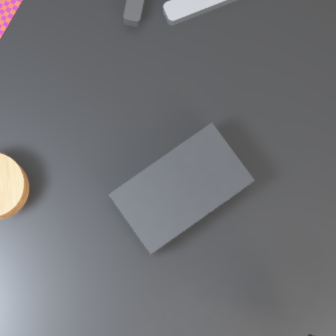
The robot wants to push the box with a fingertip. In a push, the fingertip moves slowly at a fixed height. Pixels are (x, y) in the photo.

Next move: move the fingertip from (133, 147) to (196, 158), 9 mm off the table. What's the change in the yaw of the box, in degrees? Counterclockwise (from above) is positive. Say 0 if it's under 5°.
-23
